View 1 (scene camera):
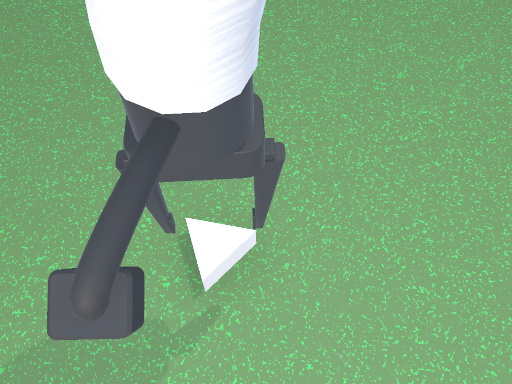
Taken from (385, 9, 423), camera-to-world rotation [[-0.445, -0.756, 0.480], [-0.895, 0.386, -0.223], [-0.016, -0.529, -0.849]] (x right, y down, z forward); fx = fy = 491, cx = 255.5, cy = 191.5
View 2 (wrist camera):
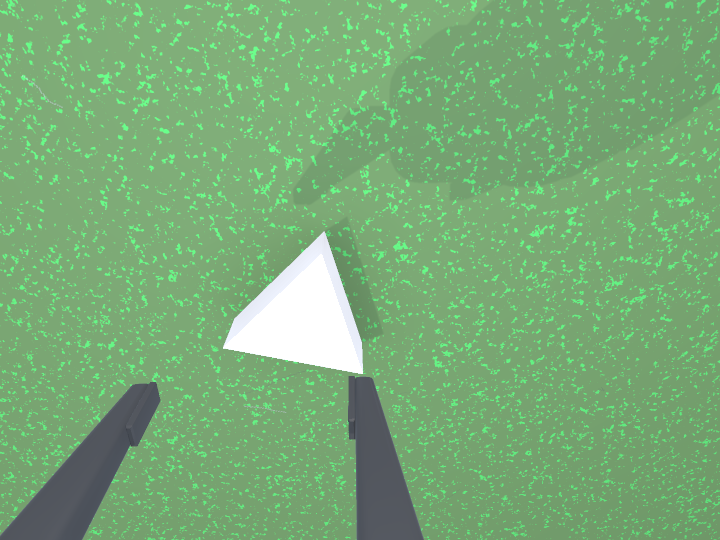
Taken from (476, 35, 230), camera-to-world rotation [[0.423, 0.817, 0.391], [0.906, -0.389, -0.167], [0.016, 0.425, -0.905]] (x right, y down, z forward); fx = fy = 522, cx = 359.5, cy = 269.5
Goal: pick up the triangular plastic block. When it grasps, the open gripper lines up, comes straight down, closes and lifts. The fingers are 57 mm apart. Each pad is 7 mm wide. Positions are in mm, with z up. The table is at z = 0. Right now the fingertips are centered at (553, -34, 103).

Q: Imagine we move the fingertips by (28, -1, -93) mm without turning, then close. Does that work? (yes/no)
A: no

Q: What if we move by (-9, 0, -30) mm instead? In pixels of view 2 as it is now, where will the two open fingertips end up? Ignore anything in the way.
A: (172, 316) and (337, 311)

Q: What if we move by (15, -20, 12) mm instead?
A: (115, 477) and (308, 470)
